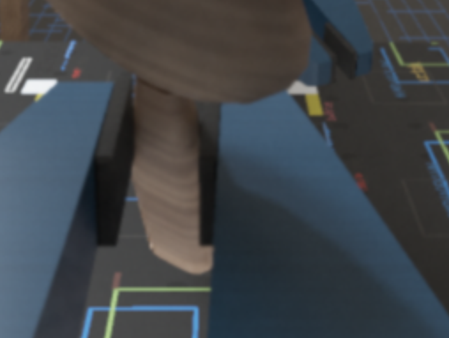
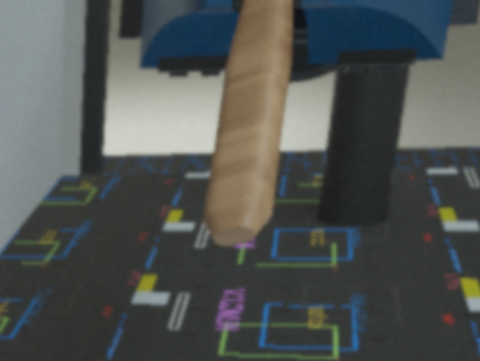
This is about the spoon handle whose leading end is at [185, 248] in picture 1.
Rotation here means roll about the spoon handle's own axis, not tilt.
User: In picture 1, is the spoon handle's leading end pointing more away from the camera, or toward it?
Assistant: Away

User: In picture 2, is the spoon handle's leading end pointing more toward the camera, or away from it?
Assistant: Toward

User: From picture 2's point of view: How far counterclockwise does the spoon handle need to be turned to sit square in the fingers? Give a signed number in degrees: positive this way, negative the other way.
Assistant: -26

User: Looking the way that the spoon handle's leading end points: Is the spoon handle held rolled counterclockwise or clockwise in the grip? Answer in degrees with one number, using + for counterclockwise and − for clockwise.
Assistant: -26
